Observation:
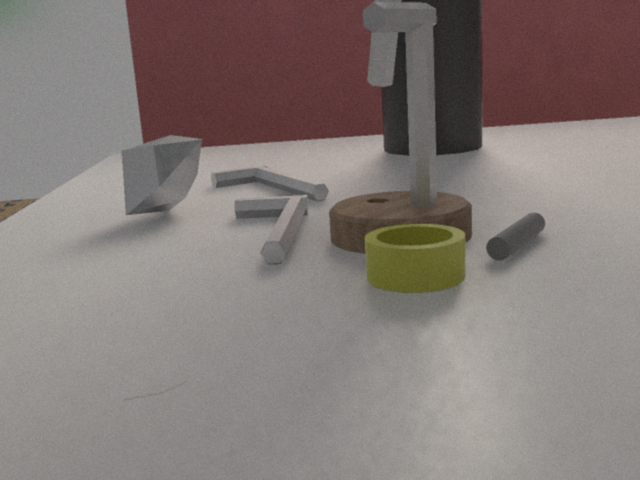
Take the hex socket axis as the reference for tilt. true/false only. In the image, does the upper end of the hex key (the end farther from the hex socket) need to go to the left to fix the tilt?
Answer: true
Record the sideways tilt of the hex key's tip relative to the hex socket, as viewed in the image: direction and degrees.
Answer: Left, 8°
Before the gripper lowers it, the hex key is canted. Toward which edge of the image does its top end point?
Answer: Right
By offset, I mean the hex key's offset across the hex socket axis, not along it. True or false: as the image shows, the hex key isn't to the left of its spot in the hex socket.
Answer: True
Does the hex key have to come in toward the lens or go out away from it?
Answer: in
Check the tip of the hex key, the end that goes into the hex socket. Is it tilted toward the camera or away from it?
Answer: Away from it
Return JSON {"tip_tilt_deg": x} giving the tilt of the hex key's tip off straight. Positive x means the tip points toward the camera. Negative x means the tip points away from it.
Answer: {"tip_tilt_deg": -13}
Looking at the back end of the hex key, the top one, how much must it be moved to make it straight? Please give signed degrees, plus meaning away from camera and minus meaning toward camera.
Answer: +13°
